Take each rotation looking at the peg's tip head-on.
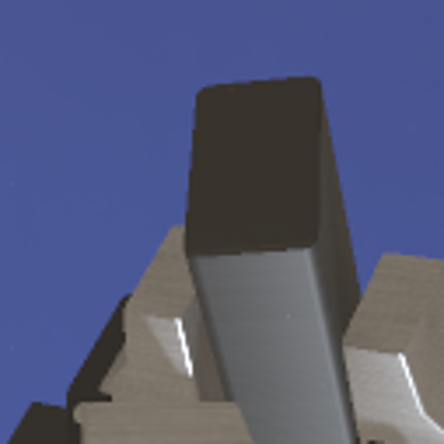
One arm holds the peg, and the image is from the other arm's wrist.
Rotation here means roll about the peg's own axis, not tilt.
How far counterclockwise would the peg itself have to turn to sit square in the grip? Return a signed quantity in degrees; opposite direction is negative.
-18
